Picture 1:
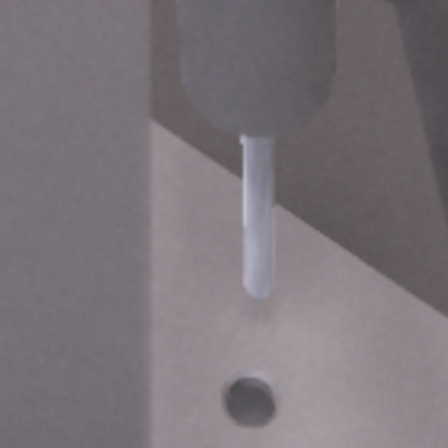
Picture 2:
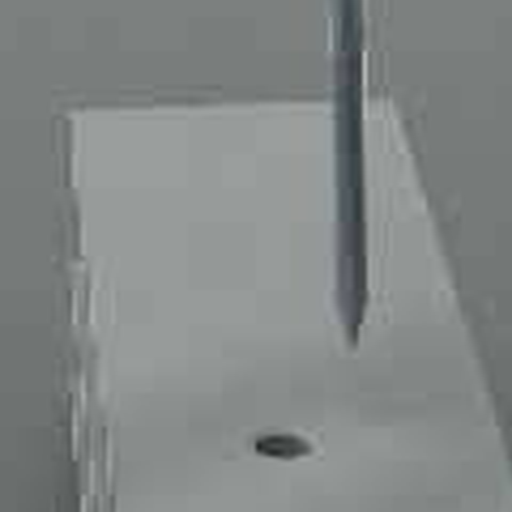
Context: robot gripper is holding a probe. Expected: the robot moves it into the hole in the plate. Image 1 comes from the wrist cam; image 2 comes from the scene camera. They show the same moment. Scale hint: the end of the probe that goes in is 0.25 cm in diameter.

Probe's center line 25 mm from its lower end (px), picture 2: (348, 35)
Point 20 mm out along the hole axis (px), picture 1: (258, 299)
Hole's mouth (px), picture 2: (283, 442)
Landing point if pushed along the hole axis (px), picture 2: (349, 422)

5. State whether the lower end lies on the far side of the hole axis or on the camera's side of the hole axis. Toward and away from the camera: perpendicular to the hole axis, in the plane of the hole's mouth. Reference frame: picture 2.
Far side

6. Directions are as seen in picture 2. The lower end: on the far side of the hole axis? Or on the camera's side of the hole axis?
Far side
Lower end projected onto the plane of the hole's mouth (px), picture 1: (257, 331)
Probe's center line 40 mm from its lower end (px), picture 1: (258, 76)

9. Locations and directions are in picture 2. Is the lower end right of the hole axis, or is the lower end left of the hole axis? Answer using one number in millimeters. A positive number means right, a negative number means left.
5.0
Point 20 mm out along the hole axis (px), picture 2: (290, 200)

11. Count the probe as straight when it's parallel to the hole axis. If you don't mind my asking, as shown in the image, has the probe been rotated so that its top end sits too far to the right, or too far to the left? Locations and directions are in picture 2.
Its top end sits 2.6° too far to the left.

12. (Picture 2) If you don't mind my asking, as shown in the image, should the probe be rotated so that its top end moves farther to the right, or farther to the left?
Its top end should move 2.6° farther to the right.
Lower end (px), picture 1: (259, 300)
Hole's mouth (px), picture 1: (250, 399)
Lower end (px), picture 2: (352, 348)
